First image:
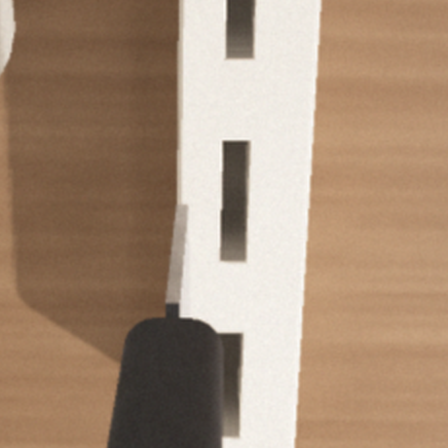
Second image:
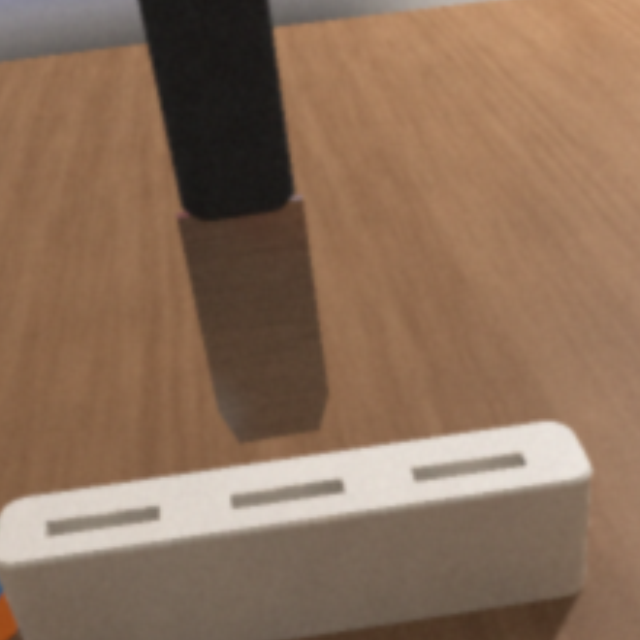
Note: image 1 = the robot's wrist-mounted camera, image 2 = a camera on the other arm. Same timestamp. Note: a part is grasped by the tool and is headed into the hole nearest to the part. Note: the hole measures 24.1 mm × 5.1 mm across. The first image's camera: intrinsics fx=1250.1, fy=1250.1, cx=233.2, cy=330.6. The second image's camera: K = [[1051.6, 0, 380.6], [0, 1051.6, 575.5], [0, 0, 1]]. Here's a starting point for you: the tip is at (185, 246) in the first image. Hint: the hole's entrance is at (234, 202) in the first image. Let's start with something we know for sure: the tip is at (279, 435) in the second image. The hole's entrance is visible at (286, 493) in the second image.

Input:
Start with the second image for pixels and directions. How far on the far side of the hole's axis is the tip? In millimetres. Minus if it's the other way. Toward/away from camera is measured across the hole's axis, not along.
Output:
-8.5

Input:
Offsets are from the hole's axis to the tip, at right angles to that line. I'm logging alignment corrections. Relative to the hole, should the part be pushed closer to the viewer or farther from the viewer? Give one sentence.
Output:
It should be pushed farther from the viewer.

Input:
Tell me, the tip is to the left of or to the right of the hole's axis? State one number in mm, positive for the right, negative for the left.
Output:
0.5
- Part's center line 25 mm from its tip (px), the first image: (179, 309)
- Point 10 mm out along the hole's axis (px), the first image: (234, 223)
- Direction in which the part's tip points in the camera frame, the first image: [0.00, -0.45, 0.89]
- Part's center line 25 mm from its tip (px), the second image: (258, 317)
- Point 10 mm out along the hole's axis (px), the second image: (280, 454)
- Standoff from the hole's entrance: 19.8 mm
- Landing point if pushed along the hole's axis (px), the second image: (293, 516)
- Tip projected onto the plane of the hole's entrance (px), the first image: (188, 205)
